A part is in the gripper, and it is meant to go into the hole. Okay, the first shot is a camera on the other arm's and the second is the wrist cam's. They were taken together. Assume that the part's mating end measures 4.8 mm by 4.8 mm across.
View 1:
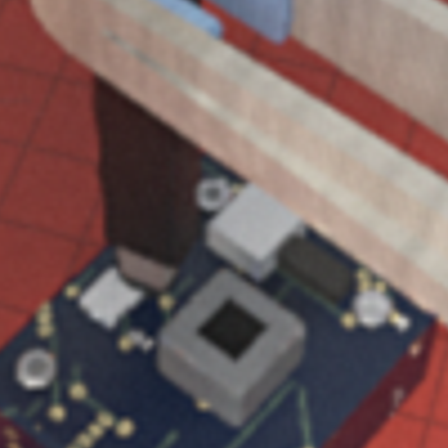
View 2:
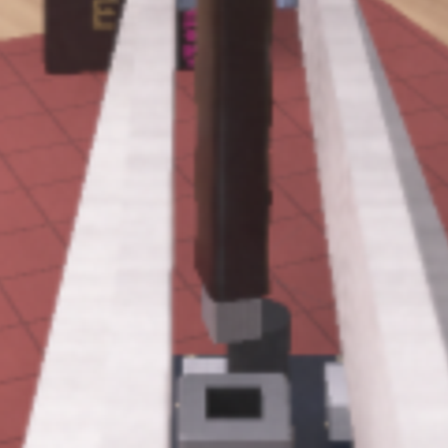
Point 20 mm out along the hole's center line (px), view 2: (236,218)
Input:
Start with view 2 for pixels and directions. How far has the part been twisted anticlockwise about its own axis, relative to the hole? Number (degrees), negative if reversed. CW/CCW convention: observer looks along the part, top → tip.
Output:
14
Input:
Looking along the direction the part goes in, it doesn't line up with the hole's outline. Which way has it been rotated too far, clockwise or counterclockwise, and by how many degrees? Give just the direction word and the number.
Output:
counterclockwise 14
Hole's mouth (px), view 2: (234,403)
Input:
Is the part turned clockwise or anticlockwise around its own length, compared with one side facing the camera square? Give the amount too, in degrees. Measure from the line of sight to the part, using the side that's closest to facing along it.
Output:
Unclear from this view: somewhere between 2° clockwise and 28° anticlockwise. I'd look again from closer, or from another side.
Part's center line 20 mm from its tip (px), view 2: (232,150)
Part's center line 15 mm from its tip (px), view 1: (150,177)
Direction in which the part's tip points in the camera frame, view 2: [0.00, 0.94, 0.33]
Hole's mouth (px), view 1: (232,329)
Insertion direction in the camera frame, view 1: [0.00, 0.49, 0.87]
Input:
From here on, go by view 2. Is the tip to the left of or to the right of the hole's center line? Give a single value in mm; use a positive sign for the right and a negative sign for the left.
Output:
0
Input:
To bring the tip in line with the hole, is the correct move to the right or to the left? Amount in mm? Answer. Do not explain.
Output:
0 mm
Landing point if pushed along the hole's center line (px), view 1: (153,273)
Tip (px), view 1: (153,264)
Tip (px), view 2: (230,329)
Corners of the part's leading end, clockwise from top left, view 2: (201,319), (247,313), (260,338), (213,345)
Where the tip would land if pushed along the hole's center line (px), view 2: (230,344)
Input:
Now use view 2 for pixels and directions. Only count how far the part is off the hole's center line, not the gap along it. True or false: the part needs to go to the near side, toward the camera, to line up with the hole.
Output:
True
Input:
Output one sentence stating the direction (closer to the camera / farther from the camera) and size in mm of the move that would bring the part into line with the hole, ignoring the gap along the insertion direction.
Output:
Move it 10 mm closer to the camera.
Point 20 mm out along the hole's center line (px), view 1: (236,216)
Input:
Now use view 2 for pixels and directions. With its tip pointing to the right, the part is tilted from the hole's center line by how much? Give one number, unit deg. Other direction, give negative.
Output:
0
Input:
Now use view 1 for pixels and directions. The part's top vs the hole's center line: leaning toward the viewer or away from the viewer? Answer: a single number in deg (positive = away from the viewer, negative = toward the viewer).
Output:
0
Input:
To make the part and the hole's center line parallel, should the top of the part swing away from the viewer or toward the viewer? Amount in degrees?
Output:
0°
